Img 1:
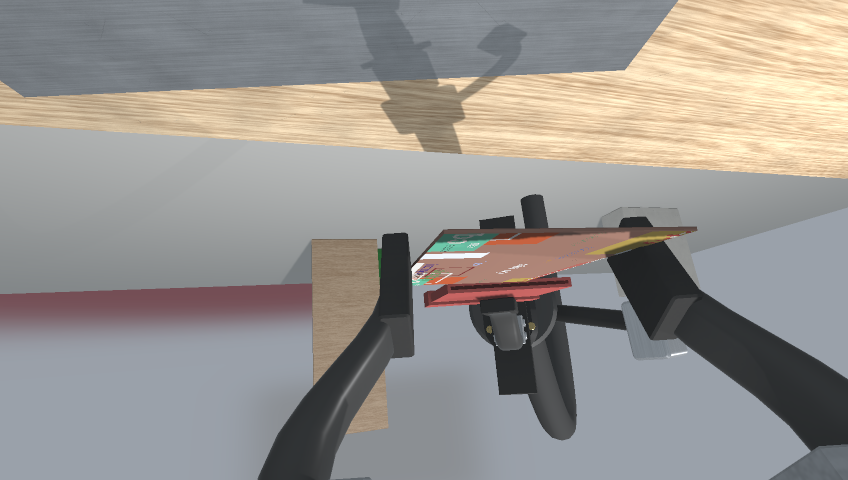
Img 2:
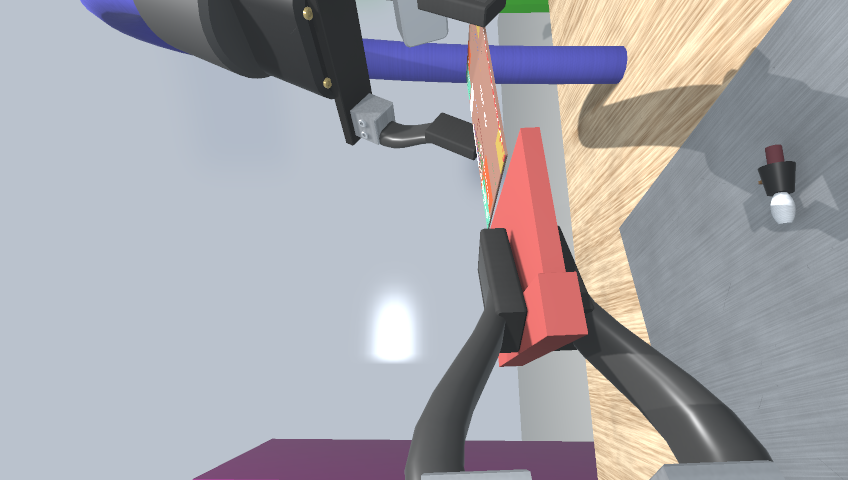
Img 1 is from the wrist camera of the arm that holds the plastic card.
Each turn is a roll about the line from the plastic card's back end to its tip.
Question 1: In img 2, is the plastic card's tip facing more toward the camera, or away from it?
Toward

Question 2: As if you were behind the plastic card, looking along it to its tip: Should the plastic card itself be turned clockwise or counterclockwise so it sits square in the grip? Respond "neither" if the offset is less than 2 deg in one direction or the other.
neither
